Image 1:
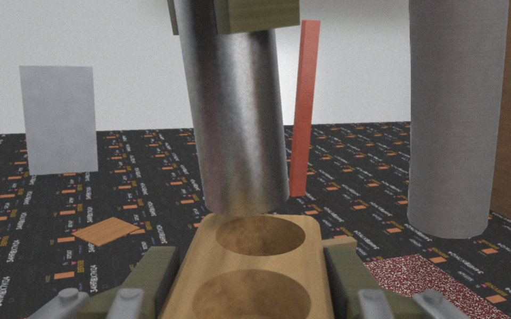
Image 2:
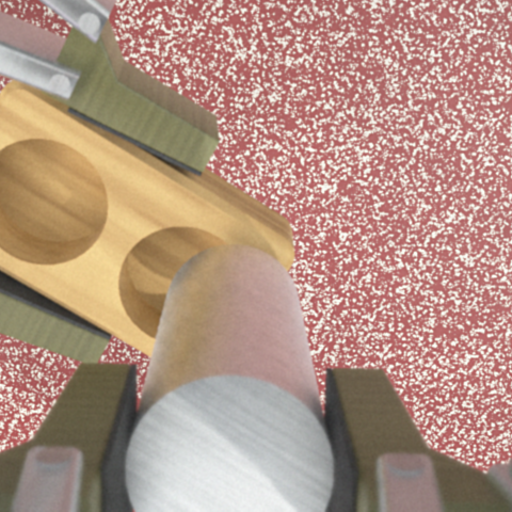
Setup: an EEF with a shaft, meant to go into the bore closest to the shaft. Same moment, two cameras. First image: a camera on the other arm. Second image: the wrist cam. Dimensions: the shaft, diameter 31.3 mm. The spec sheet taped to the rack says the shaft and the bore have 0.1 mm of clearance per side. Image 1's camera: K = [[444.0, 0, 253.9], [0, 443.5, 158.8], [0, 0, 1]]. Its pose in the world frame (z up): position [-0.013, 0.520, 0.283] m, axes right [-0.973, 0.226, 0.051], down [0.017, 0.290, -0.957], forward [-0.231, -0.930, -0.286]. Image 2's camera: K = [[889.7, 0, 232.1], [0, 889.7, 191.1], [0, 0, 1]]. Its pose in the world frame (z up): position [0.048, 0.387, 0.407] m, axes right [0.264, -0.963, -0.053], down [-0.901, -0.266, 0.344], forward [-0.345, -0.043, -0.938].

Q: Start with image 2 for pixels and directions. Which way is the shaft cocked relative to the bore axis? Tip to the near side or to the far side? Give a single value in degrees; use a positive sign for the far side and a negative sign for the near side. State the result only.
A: 6
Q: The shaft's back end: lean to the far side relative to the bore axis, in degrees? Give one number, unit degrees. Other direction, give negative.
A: -6
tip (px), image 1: (247, 197)
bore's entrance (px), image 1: (260, 234)
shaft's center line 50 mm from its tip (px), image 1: (230, 60)
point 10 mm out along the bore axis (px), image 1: (260, 207)
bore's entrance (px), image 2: (183, 287)
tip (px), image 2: (232, 309)
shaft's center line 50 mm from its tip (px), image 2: (230, 400)
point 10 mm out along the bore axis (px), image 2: (179, 304)
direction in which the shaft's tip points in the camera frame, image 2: [0.01, -0.20, 0.98]
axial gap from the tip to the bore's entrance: 9.3 mm
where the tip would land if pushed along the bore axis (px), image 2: (233, 292)
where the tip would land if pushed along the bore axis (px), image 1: (247, 220)
